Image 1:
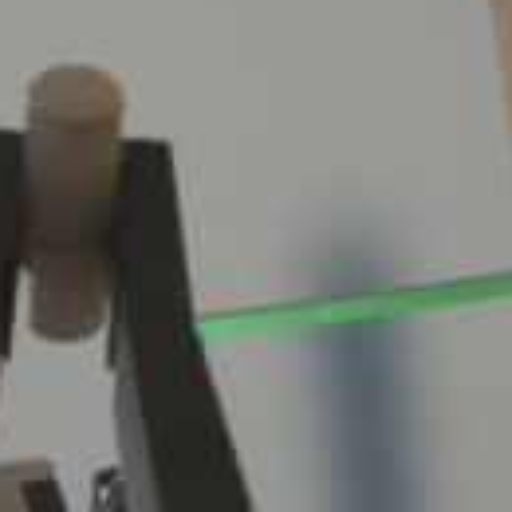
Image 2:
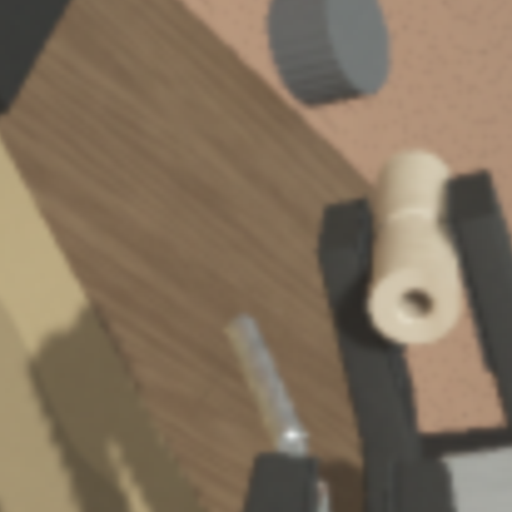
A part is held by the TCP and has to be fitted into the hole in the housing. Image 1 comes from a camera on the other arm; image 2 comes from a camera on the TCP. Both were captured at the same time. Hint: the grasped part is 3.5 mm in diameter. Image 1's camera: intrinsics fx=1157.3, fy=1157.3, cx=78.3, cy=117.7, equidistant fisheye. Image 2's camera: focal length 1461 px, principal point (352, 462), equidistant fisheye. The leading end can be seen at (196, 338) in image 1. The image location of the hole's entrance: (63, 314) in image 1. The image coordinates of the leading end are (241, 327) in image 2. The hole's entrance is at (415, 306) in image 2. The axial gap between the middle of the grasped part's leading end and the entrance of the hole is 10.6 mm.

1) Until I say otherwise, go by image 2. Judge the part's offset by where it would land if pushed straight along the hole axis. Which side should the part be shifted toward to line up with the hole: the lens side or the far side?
the far side
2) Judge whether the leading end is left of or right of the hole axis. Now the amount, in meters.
Left, 0.0209 m
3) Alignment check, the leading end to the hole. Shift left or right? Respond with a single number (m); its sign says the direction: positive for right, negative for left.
+0.0209
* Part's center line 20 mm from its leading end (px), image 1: (143, 438)
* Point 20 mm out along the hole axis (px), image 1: (57, 420)
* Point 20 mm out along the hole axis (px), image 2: (416, 399)
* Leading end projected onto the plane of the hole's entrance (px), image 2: (249, 281)
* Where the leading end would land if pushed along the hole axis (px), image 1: (205, 280)
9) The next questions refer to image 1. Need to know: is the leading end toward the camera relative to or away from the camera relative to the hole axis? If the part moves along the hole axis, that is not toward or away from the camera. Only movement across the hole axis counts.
Away
